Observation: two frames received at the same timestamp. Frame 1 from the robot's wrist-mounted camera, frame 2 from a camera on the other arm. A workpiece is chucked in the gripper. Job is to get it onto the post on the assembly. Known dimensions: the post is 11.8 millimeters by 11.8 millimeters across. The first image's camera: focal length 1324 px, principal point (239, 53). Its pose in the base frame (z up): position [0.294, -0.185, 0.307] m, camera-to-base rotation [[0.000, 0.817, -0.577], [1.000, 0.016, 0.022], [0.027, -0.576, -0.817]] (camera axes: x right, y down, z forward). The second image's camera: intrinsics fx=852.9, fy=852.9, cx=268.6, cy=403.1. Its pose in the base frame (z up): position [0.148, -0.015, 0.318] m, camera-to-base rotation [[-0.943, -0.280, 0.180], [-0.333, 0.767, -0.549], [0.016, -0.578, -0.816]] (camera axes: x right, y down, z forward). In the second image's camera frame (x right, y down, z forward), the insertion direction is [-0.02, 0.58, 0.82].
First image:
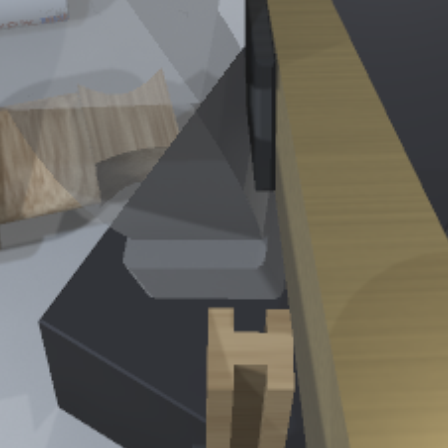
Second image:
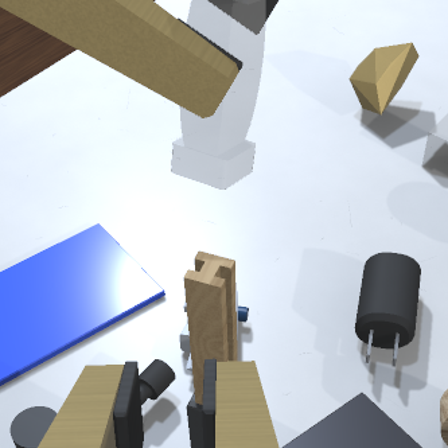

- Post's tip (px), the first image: (250, 348)
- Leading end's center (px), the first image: (224, 234)
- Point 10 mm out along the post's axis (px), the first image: (253, 318)
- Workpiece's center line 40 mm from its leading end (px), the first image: (98, 39)
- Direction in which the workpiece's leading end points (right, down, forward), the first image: [0.29, 0.57, 0.77]
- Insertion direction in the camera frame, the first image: [-0.03, 0.58, 0.82]
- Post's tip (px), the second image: (209, 268)
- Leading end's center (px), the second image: (212, 172)
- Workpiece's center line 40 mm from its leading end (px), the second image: (227, 14)
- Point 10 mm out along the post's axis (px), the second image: (208, 244)
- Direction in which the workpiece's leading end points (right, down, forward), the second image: [-0.14, 0.78, 0.61]
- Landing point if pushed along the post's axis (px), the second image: (216, 259)
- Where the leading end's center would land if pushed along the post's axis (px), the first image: (219, 344)

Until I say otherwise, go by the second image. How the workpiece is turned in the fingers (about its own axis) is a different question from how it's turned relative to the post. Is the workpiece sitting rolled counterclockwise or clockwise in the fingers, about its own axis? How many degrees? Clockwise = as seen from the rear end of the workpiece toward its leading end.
Clockwise, 11°

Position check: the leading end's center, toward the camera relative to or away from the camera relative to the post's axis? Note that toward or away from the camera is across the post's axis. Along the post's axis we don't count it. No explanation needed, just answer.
Away

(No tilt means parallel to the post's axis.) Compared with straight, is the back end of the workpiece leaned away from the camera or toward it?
Away from the camera

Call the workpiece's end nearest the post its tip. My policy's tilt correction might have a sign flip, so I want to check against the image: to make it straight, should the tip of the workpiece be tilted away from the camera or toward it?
The tip should be tilted away from the camera.

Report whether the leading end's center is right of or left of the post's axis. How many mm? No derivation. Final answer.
Right, 2.2 mm

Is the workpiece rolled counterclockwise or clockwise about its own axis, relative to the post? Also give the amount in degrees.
Clockwise, 8°
